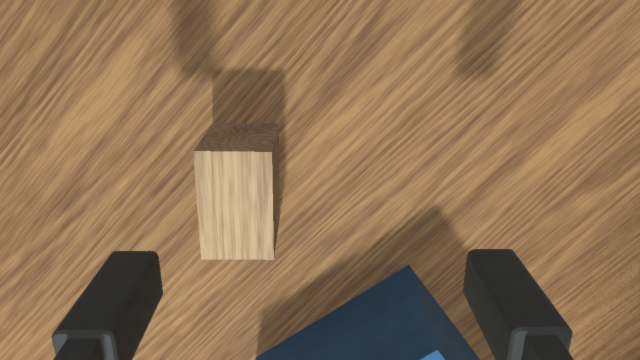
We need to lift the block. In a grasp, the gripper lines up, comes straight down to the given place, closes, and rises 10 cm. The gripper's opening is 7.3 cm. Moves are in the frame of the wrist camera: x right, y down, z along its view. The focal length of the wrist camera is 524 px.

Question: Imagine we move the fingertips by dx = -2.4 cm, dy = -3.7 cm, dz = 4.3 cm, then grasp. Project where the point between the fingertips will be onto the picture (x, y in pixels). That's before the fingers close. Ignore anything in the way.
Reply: [241, 135]

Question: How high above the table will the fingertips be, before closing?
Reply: 1.5 cm

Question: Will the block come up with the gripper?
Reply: Yes.

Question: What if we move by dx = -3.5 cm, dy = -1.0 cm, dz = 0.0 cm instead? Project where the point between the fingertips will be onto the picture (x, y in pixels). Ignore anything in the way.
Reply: [169, 232]
